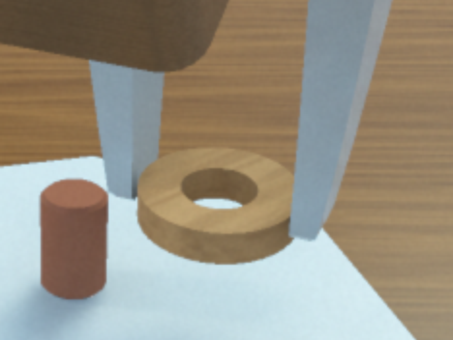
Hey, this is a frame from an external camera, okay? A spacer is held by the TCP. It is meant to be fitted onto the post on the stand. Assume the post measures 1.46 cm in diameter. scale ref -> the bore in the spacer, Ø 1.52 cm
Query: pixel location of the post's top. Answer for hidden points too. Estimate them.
(74, 192)

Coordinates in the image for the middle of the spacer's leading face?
(217, 218)

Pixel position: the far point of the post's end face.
(76, 178)

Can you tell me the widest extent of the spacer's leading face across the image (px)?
161

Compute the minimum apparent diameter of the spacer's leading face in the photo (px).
87

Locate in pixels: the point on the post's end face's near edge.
(72, 208)

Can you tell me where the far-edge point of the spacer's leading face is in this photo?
(214, 177)

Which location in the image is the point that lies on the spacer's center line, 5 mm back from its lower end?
(218, 197)

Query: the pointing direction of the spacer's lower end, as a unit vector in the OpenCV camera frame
[0.02, 0.86, 0.51]

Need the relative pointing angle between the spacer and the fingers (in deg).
2

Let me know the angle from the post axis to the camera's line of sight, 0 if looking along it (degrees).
60

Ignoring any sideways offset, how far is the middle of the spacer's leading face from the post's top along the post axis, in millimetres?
2.7 mm

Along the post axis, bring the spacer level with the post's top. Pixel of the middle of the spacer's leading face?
(216, 230)

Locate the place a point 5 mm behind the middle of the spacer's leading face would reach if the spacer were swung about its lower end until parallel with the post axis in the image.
(218, 197)

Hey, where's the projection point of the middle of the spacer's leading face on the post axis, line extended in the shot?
(74, 182)

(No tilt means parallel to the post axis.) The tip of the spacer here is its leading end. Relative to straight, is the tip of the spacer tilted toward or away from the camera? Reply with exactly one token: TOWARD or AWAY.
AWAY

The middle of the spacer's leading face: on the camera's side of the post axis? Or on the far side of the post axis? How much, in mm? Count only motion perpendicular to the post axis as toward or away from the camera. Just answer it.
12.4 mm to the camera's side

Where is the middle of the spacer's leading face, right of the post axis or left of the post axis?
Right

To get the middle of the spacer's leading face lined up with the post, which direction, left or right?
Left
